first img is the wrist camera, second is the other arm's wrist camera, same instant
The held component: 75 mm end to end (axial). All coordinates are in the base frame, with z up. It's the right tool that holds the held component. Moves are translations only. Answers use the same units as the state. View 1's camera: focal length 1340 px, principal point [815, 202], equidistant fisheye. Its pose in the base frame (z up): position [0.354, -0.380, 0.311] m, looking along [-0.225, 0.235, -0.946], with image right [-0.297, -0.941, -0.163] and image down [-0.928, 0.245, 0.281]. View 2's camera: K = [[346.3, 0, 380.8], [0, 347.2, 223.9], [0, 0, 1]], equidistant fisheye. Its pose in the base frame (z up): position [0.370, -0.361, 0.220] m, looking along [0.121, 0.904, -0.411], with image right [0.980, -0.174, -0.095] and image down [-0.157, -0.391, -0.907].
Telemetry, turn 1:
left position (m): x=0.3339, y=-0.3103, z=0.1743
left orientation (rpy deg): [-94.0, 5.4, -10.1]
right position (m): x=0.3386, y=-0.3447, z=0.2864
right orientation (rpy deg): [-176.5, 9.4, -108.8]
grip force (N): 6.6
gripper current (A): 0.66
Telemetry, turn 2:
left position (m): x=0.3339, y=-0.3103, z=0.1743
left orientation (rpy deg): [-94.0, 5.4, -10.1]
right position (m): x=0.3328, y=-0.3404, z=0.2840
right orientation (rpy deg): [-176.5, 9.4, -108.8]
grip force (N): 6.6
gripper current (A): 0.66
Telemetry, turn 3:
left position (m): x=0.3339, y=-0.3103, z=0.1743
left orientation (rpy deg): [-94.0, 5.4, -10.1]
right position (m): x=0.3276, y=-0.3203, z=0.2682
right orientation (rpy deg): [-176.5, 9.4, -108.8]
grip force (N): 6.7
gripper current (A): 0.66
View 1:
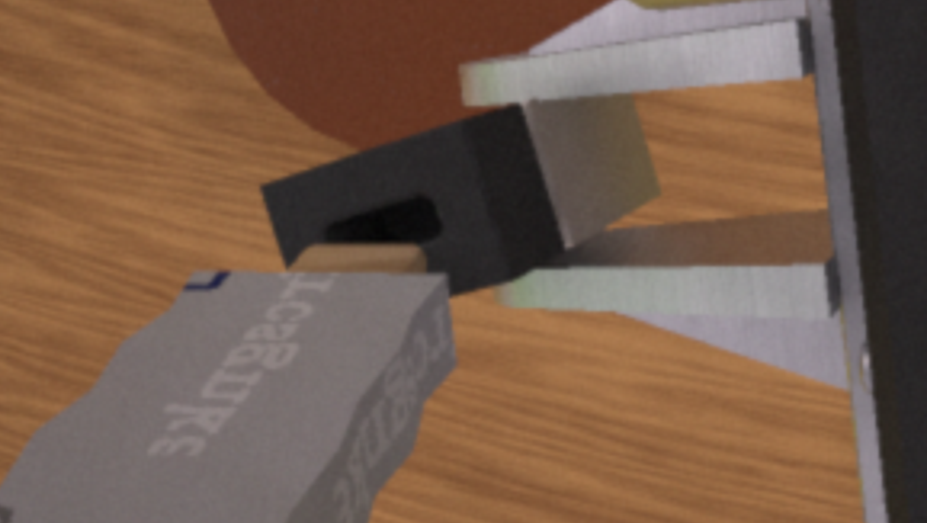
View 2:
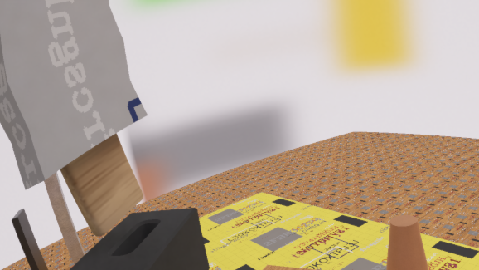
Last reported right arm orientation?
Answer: [-176.5, 9.4, -108.8]

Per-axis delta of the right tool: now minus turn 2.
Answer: x=-0.0052, y=0.0201, z=-0.0158

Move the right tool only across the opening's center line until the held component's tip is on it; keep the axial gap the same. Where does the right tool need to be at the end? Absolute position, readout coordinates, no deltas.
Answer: x=0.3296, y=-0.3202, z=0.2680
